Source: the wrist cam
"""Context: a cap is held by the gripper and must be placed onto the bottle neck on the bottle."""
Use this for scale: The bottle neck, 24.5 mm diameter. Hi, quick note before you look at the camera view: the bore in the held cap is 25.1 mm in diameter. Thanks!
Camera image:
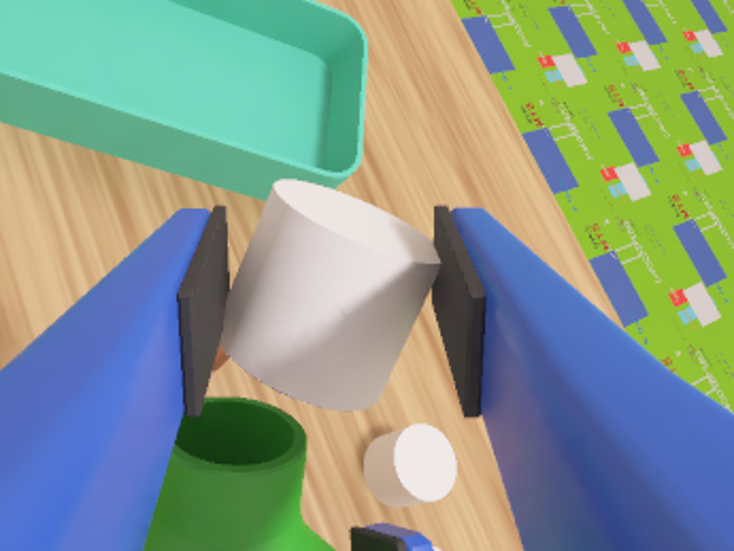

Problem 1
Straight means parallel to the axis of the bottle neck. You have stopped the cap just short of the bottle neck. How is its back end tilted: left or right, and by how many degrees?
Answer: Right, 16°

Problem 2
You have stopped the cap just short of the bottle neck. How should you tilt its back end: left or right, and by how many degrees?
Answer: Left, 16°

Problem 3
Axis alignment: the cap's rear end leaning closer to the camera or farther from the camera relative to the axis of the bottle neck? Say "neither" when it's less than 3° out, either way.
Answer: neither

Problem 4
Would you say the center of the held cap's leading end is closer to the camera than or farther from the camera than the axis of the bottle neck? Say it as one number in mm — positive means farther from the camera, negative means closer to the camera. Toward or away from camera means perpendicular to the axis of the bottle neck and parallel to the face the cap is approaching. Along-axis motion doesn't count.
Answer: +3

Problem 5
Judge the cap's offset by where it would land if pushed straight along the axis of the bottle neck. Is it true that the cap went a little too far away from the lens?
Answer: Yes

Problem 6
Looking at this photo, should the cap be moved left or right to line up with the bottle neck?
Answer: It should be moved left.

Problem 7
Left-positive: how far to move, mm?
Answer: 9 mm

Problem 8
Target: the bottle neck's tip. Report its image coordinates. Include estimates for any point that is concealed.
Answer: (232,430)

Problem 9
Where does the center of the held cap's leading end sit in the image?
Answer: (298,358)

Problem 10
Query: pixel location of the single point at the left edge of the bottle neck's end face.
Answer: (159,423)

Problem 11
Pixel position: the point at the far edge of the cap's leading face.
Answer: (299,323)

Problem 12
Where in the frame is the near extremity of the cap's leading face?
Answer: (296,401)

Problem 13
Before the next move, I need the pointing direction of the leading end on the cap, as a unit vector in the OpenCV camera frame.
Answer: [-0.38, 0.91, 0.18]

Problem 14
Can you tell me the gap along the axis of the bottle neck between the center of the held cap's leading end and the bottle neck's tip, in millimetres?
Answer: 12 mm

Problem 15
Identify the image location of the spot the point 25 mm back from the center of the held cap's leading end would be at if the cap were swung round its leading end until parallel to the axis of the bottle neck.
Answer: (315,207)

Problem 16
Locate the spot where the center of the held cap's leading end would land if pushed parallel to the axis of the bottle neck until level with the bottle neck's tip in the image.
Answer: (289,428)

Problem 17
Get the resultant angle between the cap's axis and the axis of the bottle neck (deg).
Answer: 16°
